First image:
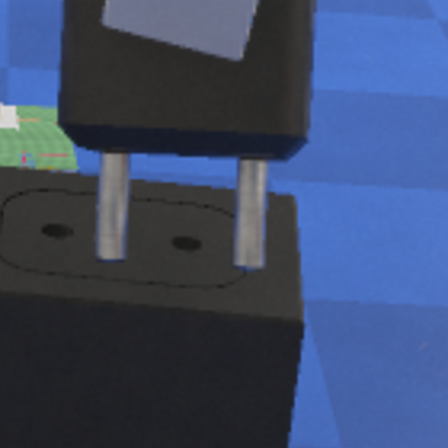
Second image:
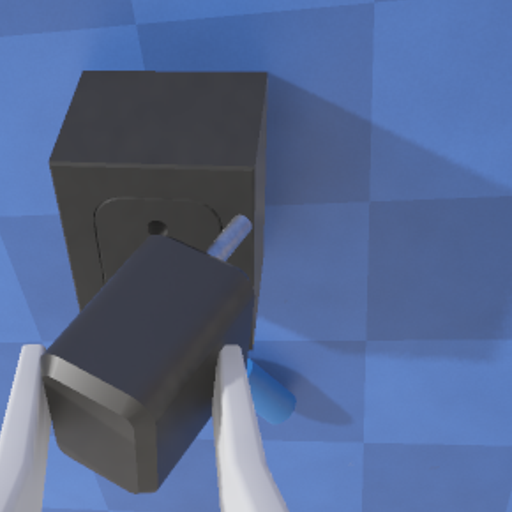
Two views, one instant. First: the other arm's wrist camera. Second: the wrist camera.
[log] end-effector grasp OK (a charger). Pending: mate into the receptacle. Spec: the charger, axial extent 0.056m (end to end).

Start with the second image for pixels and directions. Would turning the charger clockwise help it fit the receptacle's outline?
No.
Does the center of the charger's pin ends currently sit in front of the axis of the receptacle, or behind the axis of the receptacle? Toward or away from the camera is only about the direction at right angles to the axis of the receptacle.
in front
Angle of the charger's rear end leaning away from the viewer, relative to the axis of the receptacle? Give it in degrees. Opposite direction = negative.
7
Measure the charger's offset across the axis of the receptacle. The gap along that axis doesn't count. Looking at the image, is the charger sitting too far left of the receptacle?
No
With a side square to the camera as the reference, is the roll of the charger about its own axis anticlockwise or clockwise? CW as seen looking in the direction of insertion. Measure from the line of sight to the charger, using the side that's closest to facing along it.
anticlockwise
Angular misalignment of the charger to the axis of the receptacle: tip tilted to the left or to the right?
right
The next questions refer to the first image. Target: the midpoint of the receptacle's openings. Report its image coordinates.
(122, 237)
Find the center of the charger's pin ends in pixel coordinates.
(178, 266)
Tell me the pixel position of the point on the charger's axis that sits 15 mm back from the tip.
(184, 157)
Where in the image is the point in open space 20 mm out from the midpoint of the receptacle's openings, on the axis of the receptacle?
(134, 110)
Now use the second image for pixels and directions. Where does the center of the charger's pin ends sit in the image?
(241, 253)
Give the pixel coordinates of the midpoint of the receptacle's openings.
(160, 261)
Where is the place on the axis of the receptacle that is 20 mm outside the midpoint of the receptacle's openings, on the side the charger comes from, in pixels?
(146, 322)
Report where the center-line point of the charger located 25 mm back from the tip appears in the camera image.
(179, 329)
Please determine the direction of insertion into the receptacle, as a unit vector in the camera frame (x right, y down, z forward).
[0.15, -0.78, 0.61]
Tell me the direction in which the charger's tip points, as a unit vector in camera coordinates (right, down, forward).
[0.55, -0.70, 0.45]
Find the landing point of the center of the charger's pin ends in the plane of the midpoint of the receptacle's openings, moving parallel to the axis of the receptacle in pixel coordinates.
(243, 237)
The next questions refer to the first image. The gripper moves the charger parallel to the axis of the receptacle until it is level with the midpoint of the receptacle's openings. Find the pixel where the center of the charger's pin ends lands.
(174, 301)
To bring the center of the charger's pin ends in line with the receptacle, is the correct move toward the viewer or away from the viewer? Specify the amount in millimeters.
19.2 mm away
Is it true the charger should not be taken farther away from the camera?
No
